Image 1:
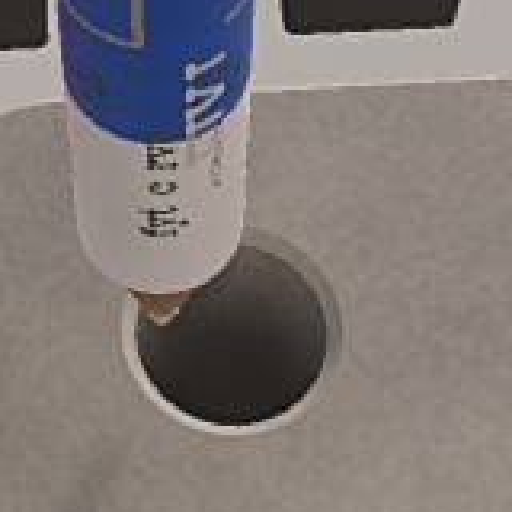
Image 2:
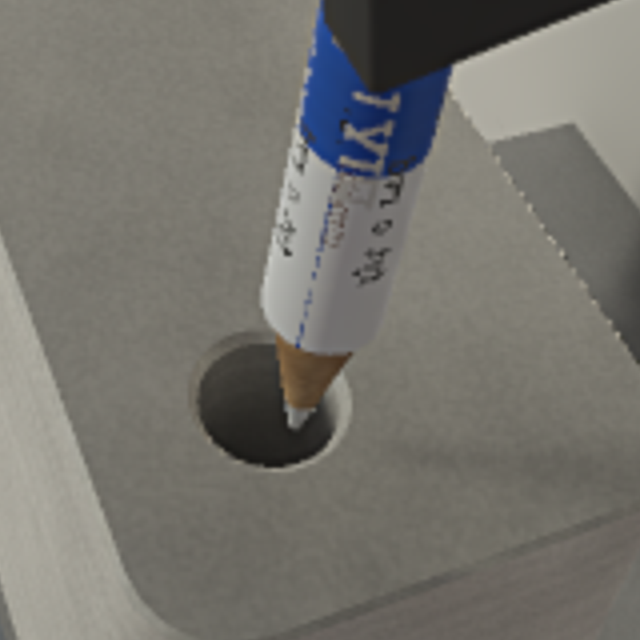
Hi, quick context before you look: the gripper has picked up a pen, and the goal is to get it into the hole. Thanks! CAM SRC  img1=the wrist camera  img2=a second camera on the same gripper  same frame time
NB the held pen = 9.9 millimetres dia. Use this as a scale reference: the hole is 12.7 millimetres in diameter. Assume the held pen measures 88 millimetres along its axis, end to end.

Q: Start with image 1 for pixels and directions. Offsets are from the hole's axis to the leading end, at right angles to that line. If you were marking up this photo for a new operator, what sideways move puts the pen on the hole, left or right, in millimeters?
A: Right, 4.5 mm
